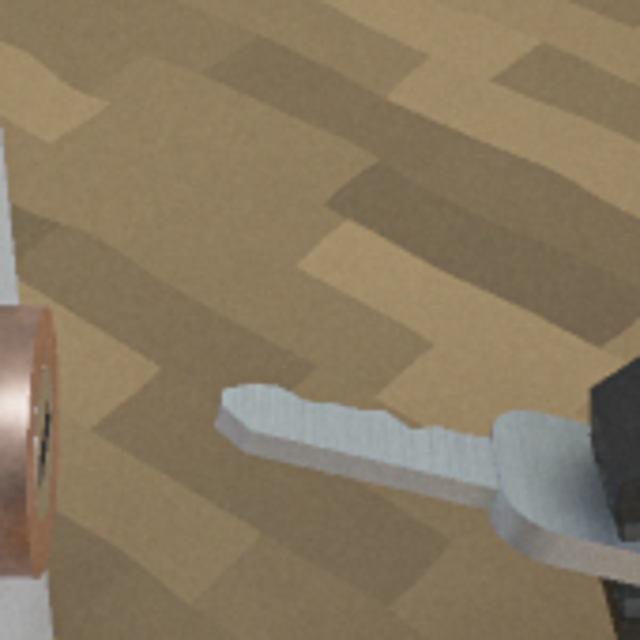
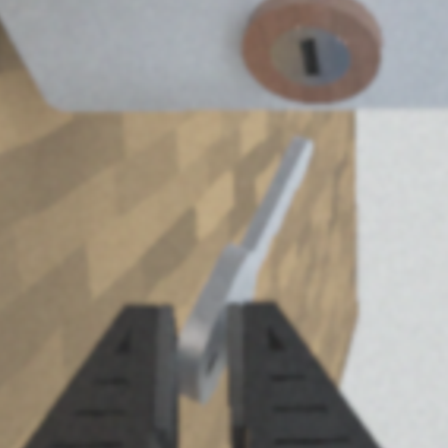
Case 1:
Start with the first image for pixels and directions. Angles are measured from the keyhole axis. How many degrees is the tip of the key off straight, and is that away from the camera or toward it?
7°, toward the camera
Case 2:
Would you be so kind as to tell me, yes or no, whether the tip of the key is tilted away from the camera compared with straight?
No
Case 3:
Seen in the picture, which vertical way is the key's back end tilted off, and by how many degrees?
Down, 11°
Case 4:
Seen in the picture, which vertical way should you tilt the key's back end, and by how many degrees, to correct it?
Up, 11°
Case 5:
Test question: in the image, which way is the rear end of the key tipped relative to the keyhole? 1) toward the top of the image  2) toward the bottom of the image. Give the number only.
2
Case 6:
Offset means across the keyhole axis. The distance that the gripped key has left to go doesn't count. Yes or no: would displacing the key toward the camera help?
Yes
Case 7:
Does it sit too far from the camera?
Yes.
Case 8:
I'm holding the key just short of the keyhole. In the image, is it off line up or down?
up
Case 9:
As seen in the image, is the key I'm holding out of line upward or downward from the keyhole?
upward
